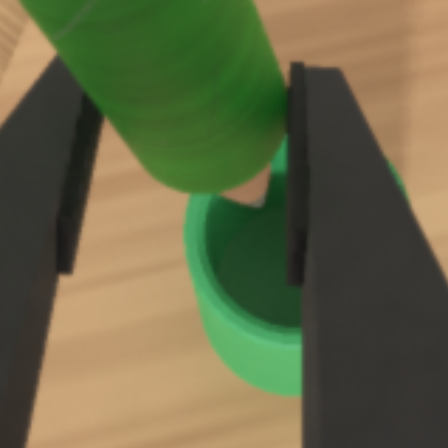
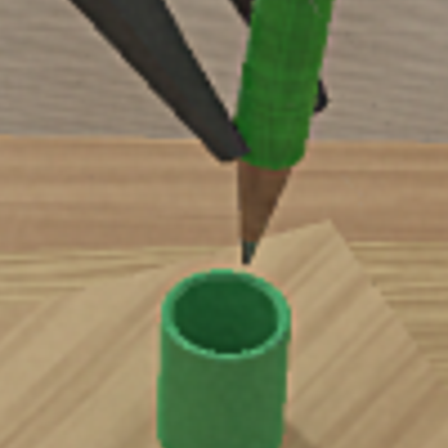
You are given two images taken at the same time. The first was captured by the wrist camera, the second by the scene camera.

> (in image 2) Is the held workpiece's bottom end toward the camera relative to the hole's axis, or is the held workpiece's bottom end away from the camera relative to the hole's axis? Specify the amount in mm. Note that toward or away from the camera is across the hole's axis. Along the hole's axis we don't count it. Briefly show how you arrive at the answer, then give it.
Image 2: leading end at [245, 263], hole at [226, 312]
Image 1: leading end at [257, 200], hole at [298, 227]
Let g be the gap along the axis, d the offset away from image 2's camera, and s the offset to the right in image 2
s ≈ 3.0 mm
In image 2 it looks 9.1 mm out along the axis: 0.72 g + 0.69 d = 9.1
In image 1 it looks 2.4 mm out along the axis: 0.24 g - 0.71 d + 0.66 s = 2.4
Solving: g = 10.0 mm, d = 2.8 mm
Answer: Away, 2.8 mm
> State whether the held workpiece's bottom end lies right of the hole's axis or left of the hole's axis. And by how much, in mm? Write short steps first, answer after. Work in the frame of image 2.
Leading end at [245, 263], hole at [226, 312]
Gap along the axis ≈ 9.9 mm
Pushed straight in, it lands at [243, 303]
Its miss has a component of 16.6 px right
Scale that way ≈ 5.45 px/mm
Offset = 16.6 / 5.45 = 3.0 mm
Answer: Right, 3.0 mm
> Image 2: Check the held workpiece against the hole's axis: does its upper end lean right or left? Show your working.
Leading end at [245, 263]
50 mm back along its center line: [286, 41]
If it were straight, that would be at [258, 54]
The difference has a component of 27.6 px right
At about 5.75 px/mm, that's 27.6 / 5.75 = 4.8 mm
Its upper end leans asin(4.8 / 50) = 6° that way, so its leading end points left
Answer: Right
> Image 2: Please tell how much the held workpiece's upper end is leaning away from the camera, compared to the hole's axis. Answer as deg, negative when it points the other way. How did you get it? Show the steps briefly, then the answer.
If it were straight, the held workpiece would be seen about 47° from end-on
It's seen about 52° from end-on
Its upper end leans 52 - 47 = 5° away from the camera, so its leading end points toward the camera
Answer: 5
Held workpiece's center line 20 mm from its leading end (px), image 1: [222, 138]
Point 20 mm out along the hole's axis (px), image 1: [300, 172]
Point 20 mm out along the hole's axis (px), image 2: [230, 232]
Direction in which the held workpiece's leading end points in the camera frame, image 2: [-0.10, 0.83, 0.55]
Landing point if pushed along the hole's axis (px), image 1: [259, 226]
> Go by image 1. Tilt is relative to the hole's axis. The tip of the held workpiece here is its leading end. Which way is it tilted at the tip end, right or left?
right
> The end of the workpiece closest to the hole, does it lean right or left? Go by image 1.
It leans right.
